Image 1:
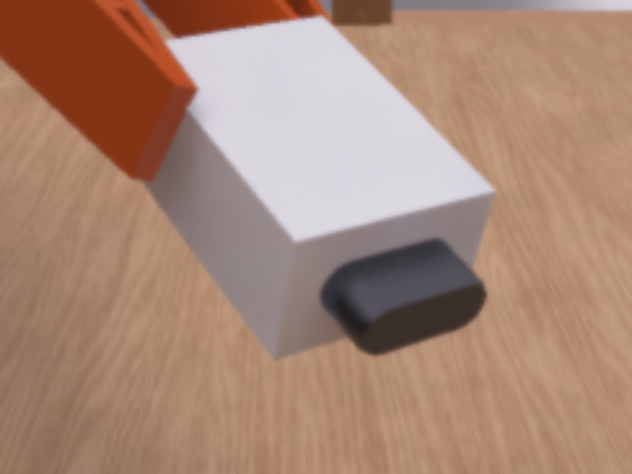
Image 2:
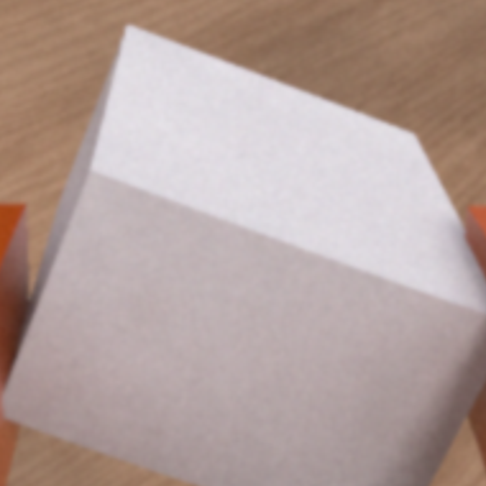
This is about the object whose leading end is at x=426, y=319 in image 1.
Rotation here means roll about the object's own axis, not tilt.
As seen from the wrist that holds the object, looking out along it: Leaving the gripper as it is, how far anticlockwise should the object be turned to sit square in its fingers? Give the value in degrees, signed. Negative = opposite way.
+21
